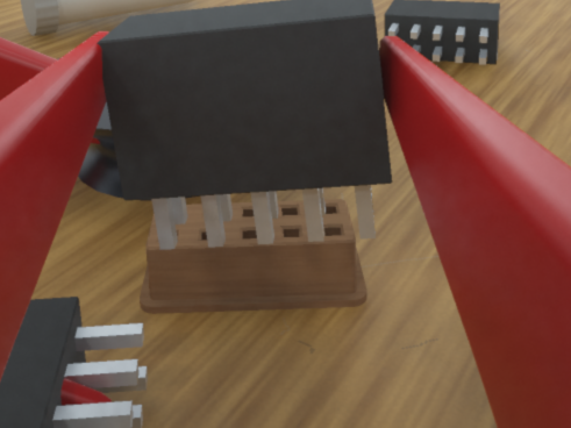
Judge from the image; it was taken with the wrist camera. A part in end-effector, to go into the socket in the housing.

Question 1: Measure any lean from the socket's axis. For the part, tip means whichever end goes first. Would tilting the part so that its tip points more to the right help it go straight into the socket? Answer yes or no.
no

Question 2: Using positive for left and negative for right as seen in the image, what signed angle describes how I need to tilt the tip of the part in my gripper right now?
5°

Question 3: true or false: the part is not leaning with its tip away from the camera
true

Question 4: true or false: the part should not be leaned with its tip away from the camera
false

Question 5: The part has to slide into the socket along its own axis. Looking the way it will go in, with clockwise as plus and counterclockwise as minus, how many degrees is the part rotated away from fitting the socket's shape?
+7°

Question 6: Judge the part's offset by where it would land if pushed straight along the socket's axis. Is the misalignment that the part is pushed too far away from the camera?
No

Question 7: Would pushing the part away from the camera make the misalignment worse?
No

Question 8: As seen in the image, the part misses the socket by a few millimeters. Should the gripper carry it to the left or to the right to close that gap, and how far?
To the left, 3 mm

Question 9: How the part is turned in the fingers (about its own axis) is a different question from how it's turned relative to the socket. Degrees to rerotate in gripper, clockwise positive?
-7°

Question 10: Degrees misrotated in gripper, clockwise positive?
+7°

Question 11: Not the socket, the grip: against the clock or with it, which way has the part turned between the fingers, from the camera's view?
with
